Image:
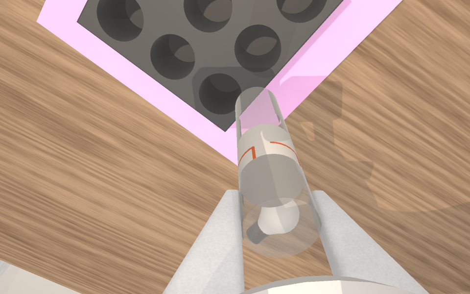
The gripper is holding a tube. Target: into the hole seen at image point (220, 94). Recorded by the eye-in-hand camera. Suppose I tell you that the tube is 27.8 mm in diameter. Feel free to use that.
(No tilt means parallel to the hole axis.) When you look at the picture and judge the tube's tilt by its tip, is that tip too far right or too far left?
The tip is too far left.

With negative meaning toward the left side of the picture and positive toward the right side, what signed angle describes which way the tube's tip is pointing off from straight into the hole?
-5°

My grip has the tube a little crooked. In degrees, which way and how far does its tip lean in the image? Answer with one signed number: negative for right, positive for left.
5°

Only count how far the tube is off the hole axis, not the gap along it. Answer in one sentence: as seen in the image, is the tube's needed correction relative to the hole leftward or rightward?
Its needed correction is leftward.

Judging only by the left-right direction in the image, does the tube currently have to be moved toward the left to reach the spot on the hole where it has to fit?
Yes

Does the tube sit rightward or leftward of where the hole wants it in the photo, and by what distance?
Rightward, 25.9 mm

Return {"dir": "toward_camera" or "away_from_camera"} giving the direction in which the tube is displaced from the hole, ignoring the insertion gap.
{"dir": "toward_camera"}
